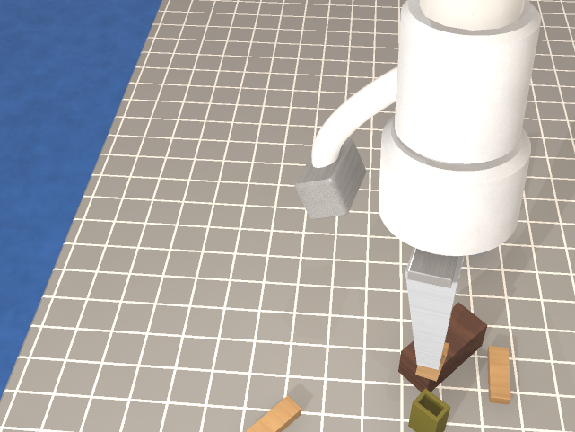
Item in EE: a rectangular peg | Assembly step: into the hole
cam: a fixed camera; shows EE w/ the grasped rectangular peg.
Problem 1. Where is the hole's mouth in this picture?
[431, 404]
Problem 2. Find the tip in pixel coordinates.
[427, 372]
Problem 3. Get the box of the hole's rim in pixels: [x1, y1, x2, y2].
[418, 393, 444, 416]
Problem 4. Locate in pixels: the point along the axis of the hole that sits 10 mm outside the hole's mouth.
[433, 396]
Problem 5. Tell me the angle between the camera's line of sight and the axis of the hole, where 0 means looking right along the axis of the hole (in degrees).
30 degrees
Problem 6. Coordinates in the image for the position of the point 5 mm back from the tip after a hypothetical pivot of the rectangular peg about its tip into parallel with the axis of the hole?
[427, 368]
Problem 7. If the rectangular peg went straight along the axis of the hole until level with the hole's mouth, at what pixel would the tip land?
[423, 390]
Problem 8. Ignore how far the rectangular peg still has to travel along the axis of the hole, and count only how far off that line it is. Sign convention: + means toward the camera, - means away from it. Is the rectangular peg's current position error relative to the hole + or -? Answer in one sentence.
The error is -.
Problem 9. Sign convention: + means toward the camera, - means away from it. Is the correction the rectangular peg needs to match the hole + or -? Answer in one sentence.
The correction is +.
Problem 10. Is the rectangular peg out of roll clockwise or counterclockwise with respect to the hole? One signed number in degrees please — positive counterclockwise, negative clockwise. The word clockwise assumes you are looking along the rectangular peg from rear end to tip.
24
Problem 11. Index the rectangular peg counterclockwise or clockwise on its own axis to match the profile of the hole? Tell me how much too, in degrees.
Clockwise, 24 degrees
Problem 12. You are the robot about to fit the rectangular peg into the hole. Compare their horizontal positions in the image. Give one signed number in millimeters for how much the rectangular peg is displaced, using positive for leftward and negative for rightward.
+6.7 mm
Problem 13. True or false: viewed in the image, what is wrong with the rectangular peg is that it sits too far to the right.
False
